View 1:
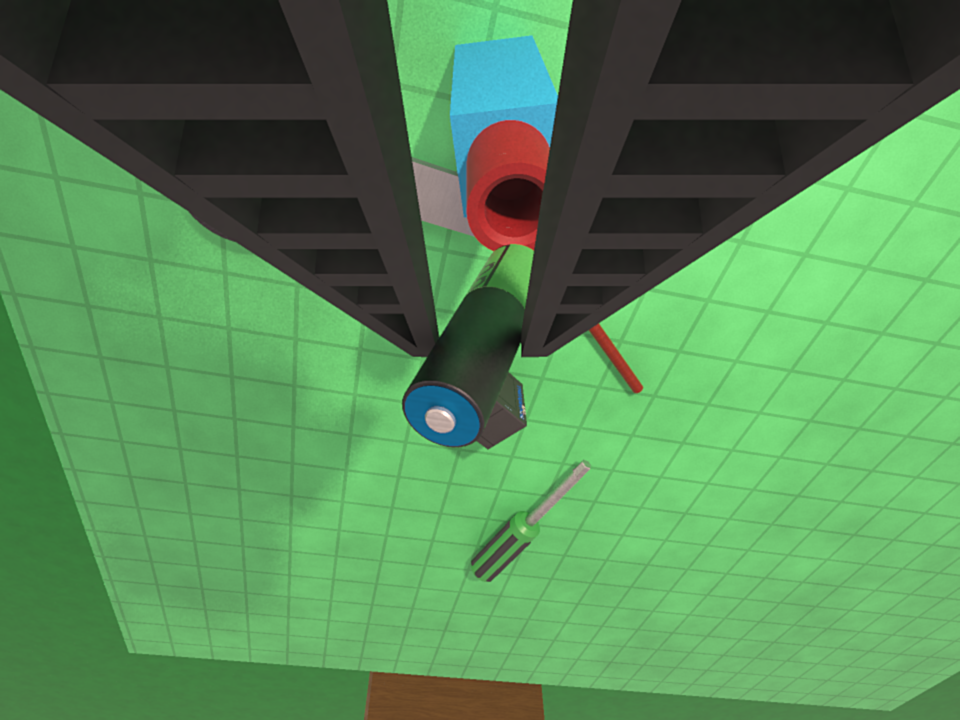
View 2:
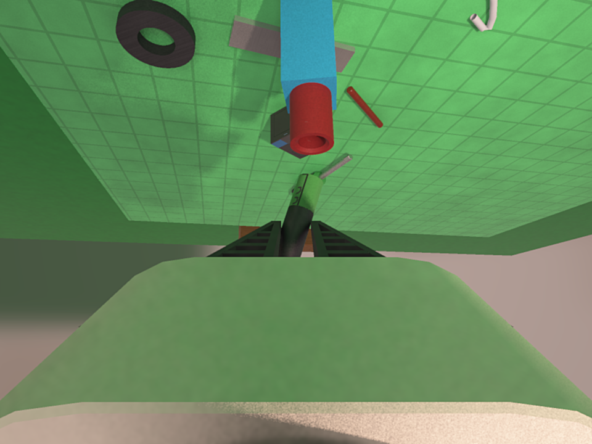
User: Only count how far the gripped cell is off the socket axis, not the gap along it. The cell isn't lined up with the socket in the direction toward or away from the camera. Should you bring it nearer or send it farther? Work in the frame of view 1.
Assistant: Nearer
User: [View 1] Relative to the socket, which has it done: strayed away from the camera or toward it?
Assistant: away
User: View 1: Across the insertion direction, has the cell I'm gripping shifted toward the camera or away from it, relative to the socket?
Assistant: It has shifted away from the camera.
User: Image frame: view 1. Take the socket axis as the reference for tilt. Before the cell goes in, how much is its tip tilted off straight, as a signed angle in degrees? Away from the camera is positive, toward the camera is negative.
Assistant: +4.7°
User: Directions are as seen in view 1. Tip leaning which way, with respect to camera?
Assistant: Away from the camera.
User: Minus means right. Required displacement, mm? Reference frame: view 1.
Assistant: -1.8 mm
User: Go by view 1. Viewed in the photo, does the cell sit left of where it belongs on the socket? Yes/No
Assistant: Yes
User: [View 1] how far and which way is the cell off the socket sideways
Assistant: 1.8 mm left
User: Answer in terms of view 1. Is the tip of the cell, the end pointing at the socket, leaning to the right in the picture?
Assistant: Yes
